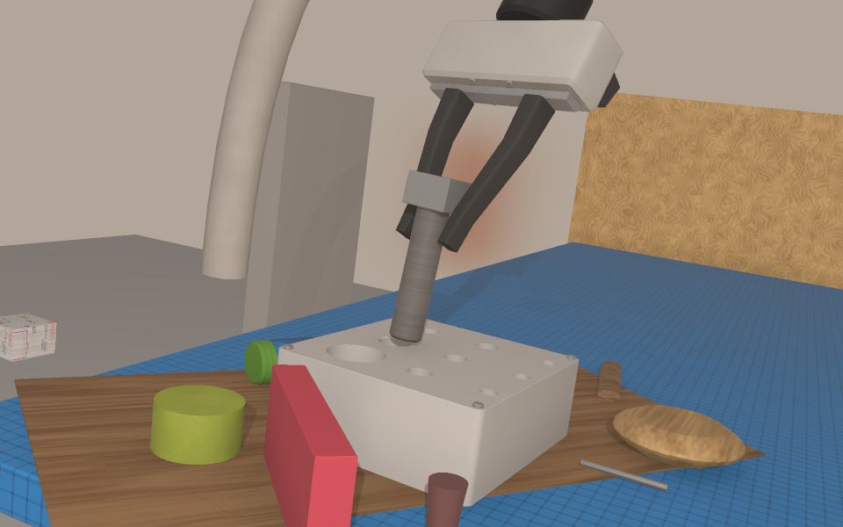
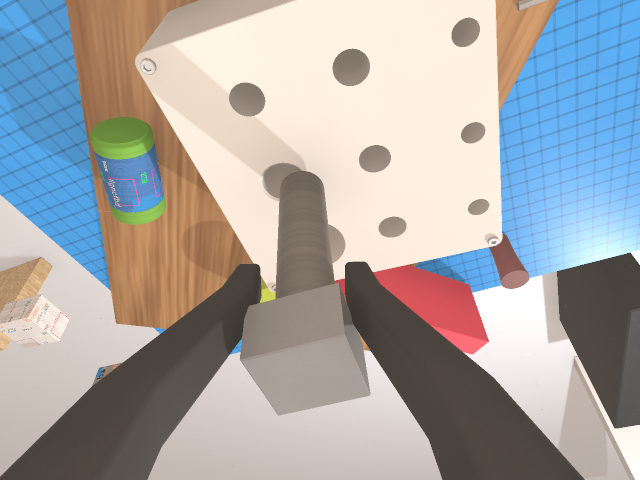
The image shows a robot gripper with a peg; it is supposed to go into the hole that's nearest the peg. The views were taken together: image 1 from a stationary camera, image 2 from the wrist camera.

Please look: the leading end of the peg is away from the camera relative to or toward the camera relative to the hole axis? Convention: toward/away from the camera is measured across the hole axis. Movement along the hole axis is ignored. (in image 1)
Toward
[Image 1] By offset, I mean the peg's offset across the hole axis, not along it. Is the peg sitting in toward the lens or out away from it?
in
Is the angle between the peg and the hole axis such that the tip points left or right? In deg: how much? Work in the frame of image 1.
Left, 5°
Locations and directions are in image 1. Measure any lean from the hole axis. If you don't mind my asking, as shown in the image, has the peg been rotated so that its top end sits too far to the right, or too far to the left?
Its top end sits 5° too far to the right.
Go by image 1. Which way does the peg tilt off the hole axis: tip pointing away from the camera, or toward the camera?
Toward
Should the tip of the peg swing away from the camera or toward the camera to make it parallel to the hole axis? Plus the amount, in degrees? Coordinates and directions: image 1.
Away, 3°
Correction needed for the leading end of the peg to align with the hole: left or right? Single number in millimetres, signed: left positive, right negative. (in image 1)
6.0
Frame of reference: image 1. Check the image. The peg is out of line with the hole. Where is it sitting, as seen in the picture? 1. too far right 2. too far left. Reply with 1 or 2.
1
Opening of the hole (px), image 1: (395, 341)
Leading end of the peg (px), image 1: (404, 338)
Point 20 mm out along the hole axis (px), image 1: (399, 313)
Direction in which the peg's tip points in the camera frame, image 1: [-0.22, 0.97, 0.11]
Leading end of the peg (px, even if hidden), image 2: (302, 188)
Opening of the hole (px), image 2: (284, 183)
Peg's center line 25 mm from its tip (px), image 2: (303, 217)
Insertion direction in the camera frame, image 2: [-0.02, -0.69, 0.73]
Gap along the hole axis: 4.7 mm
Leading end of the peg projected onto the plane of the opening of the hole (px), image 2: (302, 183)
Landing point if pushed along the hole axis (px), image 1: (403, 345)
